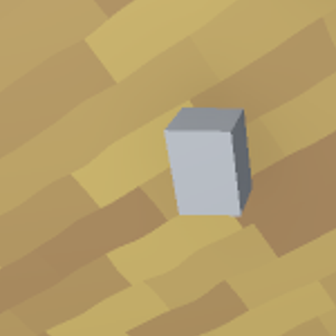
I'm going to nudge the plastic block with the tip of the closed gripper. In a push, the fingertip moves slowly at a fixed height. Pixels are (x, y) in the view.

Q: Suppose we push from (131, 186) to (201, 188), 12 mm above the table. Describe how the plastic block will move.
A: It slides, and turns counterclockwise by about 35° (seen from above).
